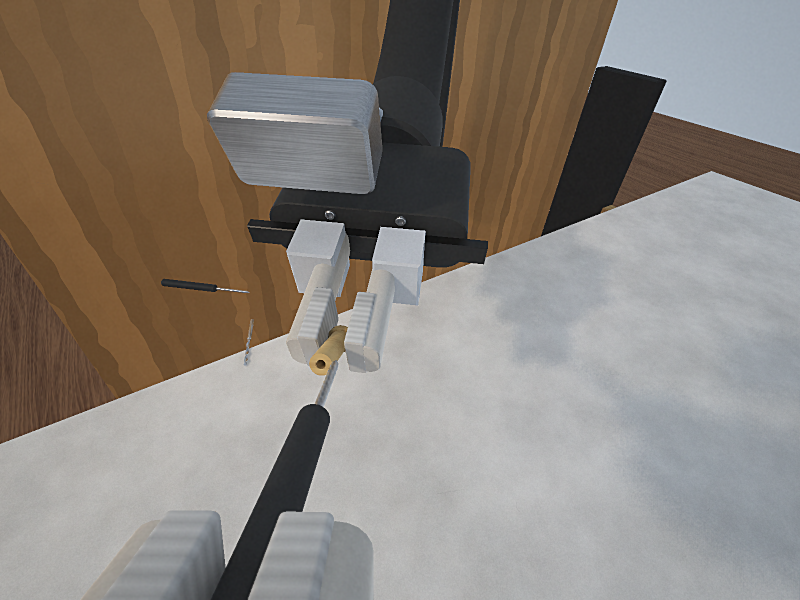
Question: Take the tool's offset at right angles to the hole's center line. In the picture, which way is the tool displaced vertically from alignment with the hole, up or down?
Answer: Up

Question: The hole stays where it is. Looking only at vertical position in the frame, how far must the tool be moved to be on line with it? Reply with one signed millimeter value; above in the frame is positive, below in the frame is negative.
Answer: -1.9 mm

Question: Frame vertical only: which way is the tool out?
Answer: Toward the top

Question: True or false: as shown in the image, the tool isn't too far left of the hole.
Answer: True

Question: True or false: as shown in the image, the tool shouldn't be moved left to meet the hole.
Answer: False

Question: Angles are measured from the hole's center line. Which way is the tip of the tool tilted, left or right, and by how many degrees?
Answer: Left, 7 degrees

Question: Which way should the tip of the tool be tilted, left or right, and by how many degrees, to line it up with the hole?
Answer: Right, 7 degrees

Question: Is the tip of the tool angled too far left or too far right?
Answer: Too far left
